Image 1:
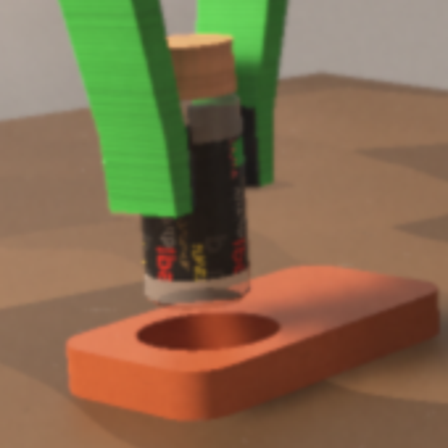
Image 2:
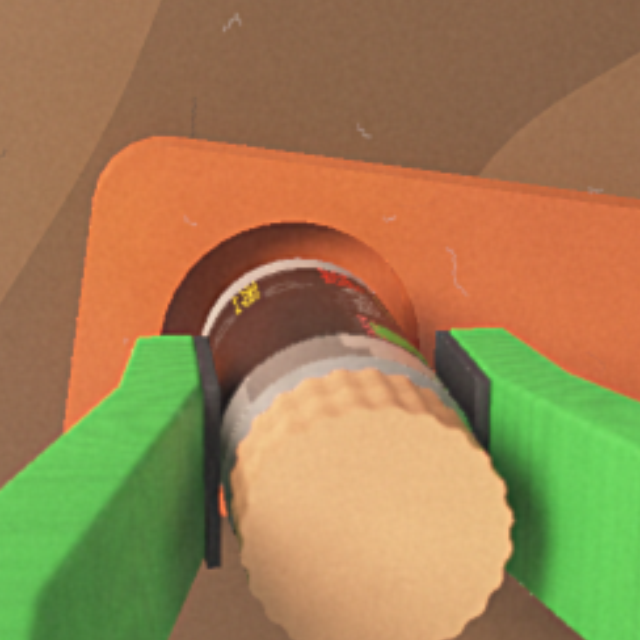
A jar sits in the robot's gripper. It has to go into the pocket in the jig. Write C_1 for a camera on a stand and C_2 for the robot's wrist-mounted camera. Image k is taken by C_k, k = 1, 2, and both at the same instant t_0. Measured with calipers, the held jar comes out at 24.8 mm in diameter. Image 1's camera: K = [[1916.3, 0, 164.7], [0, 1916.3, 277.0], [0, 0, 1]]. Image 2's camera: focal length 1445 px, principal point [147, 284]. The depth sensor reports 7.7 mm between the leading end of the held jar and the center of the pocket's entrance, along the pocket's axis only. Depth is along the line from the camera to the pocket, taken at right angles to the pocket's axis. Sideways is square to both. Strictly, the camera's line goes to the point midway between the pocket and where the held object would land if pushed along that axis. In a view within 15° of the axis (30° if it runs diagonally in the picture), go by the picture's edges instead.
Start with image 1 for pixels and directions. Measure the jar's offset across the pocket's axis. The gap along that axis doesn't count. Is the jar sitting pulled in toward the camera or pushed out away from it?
Pushed out away from the camera, 1.1 mm.

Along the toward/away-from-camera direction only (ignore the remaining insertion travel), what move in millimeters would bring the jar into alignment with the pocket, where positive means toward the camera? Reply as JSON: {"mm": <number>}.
{"mm": 1.1}
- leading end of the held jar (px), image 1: [199, 298]
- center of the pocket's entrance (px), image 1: [208, 330]
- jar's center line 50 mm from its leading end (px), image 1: [184, 89]
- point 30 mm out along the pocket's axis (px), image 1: [200, 207]
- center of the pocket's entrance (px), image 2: [289, 349]
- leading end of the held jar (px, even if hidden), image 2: [296, 350]
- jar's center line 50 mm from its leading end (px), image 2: [356, 491]
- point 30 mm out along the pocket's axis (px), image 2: [319, 420]
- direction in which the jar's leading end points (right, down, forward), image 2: [-0.01, -0.22, 0.98]
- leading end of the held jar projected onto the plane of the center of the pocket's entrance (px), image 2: [289, 335]
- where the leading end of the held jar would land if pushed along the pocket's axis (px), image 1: [201, 330]
